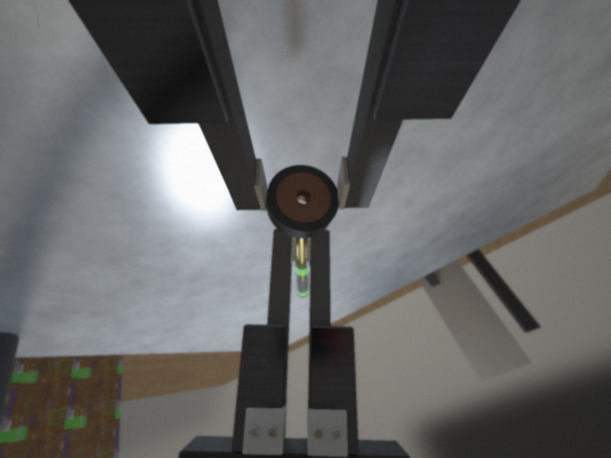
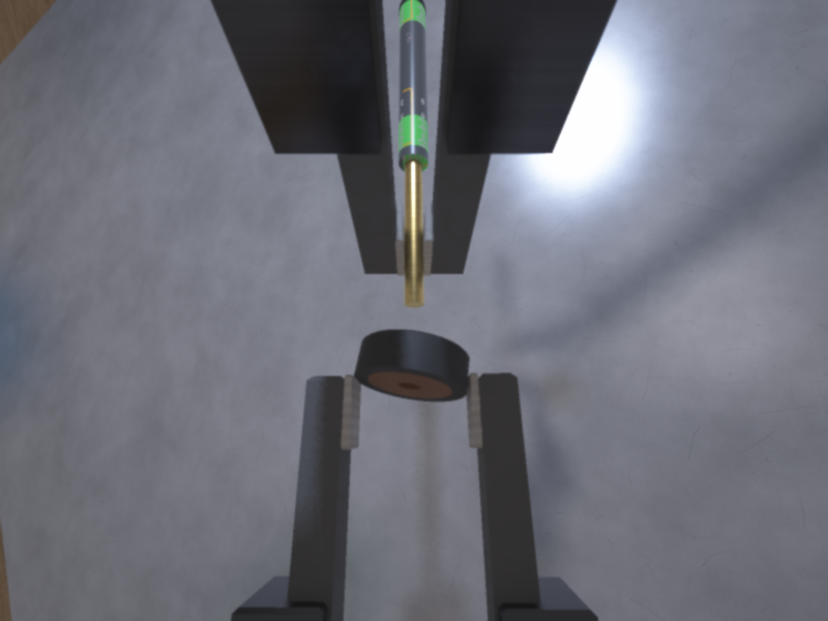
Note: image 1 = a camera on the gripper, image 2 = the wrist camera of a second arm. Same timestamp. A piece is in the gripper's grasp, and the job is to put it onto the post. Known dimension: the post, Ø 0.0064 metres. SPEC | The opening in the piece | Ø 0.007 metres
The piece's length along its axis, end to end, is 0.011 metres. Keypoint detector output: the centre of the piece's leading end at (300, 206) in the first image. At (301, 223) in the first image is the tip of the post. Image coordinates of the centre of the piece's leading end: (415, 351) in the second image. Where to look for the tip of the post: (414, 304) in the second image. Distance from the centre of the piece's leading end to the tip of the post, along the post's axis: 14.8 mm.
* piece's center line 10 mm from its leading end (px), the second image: (410, 382)
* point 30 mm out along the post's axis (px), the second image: (414, 401)
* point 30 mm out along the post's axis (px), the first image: (300, 189)
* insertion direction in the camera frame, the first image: [0.00, 0.48, 0.88]
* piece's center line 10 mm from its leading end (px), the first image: (303, 197)
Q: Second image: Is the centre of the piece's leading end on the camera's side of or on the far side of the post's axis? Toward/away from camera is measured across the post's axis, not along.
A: far side
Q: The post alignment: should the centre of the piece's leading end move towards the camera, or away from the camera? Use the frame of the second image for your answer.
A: towards
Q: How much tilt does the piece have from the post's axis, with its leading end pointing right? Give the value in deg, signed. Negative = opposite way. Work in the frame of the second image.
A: +9
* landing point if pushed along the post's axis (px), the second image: (415, 305)
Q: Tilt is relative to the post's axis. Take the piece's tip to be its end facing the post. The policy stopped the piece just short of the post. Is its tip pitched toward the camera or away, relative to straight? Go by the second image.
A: Its tip is pitched away from the camera.
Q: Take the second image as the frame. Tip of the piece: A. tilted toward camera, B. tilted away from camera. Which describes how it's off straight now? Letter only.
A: B
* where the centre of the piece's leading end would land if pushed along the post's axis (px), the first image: (300, 221)
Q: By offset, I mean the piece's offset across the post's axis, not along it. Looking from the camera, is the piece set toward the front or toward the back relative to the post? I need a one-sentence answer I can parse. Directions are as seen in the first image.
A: It is set toward the back.
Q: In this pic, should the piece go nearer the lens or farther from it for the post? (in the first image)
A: Nearer
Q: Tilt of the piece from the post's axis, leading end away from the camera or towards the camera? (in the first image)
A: away
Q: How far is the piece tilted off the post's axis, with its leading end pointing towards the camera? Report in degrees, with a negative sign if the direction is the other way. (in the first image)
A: -10
